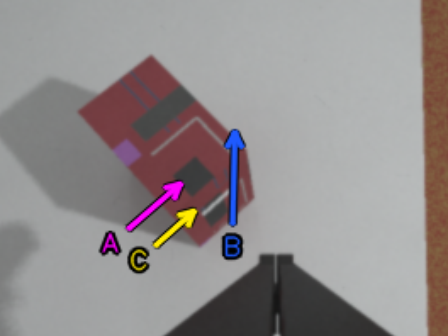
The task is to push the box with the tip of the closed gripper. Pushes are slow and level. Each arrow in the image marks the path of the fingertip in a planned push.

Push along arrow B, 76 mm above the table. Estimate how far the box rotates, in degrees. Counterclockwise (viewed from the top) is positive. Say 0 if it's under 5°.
31
